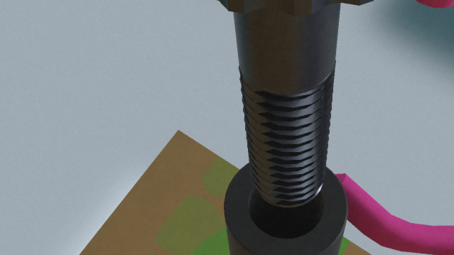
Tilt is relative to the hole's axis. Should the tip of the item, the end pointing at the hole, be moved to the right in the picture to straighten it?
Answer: No
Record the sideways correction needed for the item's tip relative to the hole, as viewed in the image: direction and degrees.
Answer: Left, 1.9°
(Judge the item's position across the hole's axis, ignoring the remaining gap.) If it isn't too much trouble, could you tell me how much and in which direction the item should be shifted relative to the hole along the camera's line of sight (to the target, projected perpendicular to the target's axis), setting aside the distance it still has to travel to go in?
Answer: 2 mm toward the camera
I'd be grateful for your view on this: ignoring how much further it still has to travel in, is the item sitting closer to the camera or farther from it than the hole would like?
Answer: farther
